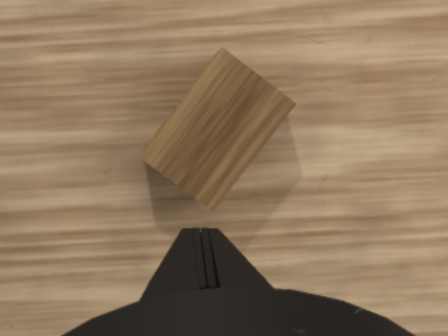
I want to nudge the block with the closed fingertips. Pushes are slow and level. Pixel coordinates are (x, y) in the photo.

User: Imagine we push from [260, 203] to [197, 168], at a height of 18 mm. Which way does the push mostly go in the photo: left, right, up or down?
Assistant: left

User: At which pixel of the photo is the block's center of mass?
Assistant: [215, 128]

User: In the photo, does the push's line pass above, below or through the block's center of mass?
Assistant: Below it

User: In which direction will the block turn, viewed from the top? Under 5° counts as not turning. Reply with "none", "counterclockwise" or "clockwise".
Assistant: clockwise
